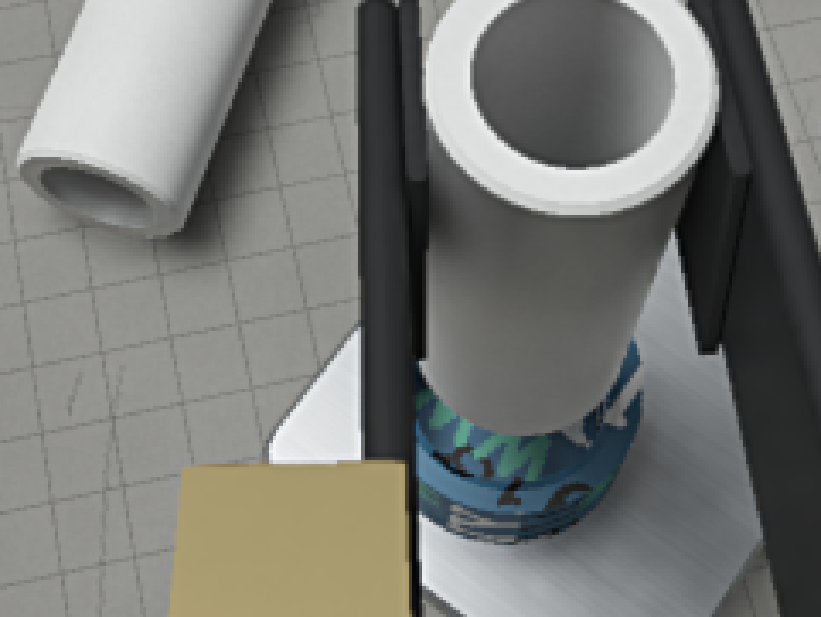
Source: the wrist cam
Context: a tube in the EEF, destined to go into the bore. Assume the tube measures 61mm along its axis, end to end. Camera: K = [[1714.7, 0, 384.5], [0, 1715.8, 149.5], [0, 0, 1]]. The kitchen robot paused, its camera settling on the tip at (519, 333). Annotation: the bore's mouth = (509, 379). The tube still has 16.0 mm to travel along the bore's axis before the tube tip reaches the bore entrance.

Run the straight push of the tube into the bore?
Yes. It's lined up and straight, so guide it straight in.
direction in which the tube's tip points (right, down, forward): [0.00, 0.43, 0.90]
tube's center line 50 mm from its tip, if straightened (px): (559, 136)
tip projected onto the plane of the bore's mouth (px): (510, 378)
